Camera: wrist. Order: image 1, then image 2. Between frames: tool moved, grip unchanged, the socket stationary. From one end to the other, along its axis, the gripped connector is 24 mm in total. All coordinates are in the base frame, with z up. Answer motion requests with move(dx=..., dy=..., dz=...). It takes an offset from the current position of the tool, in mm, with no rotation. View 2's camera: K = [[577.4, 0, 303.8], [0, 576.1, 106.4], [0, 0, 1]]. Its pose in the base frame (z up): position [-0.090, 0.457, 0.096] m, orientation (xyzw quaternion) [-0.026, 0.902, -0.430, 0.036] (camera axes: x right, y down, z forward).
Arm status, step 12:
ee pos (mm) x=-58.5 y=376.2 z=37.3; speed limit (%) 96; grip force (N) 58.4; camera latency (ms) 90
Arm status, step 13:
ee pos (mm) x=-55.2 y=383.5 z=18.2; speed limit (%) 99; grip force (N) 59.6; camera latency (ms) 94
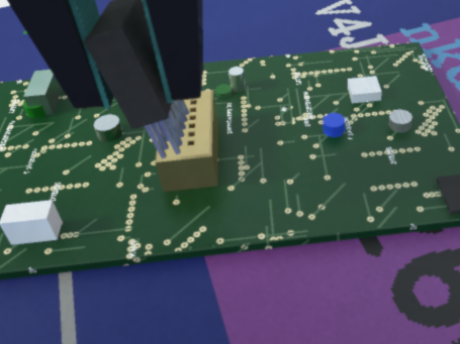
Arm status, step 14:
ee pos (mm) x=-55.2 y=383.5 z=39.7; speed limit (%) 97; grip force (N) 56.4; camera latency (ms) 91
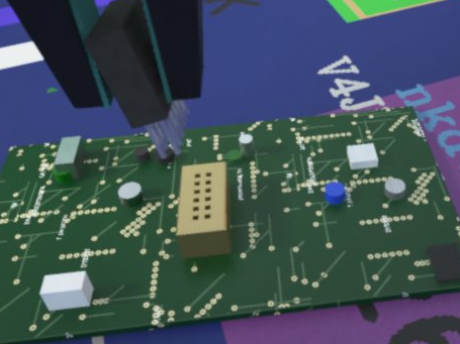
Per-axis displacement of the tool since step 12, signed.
x=3.3 y=7.3 z=2.4
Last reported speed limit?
97%
